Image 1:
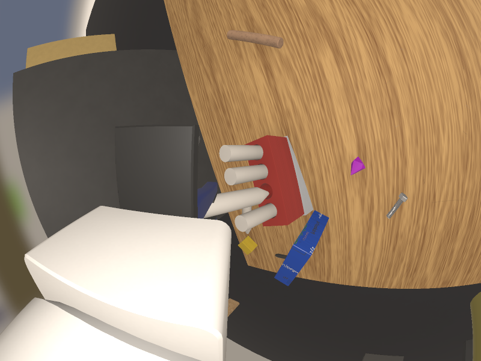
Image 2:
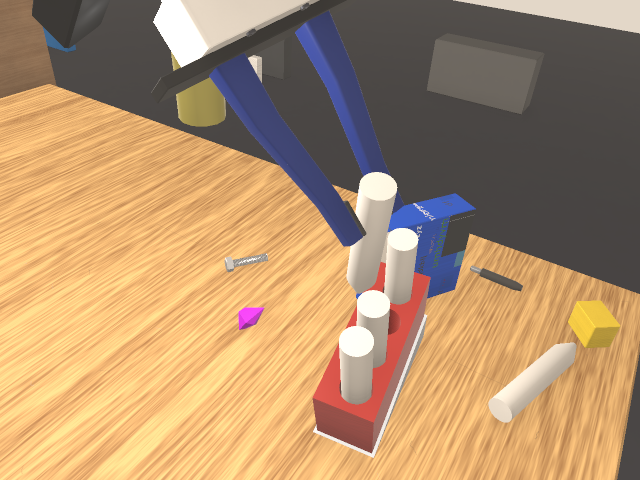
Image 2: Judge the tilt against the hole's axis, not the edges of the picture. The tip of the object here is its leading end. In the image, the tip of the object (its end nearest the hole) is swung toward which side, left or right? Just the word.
left

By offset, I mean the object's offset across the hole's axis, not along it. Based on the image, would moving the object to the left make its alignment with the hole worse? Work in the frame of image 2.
Yes

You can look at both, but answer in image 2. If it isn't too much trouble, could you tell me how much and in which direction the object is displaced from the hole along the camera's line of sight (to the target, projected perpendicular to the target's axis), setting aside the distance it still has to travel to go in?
7 mm away from the camera

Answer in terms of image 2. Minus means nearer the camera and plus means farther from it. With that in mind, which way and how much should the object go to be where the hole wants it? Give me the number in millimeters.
-7 mm

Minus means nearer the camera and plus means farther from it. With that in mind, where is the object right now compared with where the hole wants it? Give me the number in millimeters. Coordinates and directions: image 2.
+7 mm

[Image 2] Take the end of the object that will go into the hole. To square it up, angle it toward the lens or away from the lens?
Toward the lens
